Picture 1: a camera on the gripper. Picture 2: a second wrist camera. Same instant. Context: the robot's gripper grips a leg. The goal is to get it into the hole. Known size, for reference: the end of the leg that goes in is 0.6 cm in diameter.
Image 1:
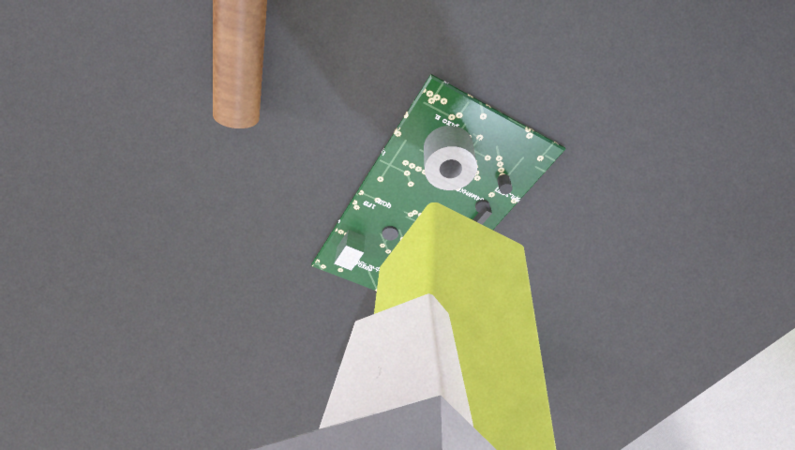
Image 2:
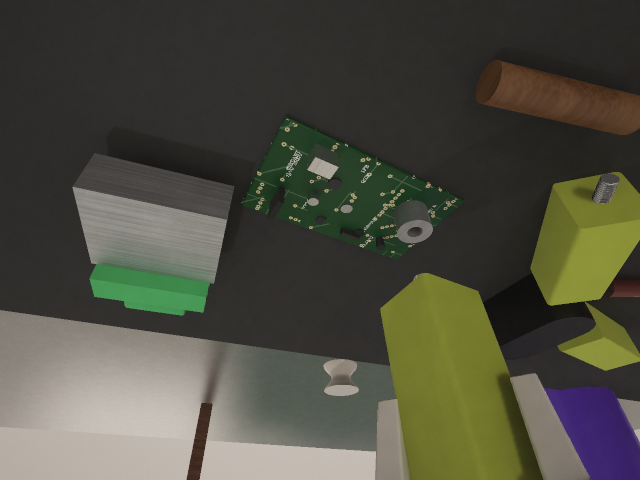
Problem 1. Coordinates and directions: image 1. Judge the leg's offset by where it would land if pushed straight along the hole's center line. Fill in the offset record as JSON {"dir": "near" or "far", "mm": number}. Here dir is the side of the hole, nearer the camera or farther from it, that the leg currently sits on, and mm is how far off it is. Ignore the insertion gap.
{"dir": "far", "mm": 1.9}

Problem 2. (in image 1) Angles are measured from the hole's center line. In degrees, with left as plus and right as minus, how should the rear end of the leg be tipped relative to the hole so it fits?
-3°

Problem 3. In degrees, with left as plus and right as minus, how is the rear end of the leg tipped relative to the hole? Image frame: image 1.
+3°

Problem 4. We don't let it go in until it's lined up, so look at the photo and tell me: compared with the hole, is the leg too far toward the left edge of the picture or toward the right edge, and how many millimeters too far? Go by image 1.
Toward the left edge, 2.0 mm

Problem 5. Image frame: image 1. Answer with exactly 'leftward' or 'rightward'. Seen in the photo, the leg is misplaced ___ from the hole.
leftward

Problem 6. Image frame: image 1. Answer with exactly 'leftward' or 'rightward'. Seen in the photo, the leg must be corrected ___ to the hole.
rightward
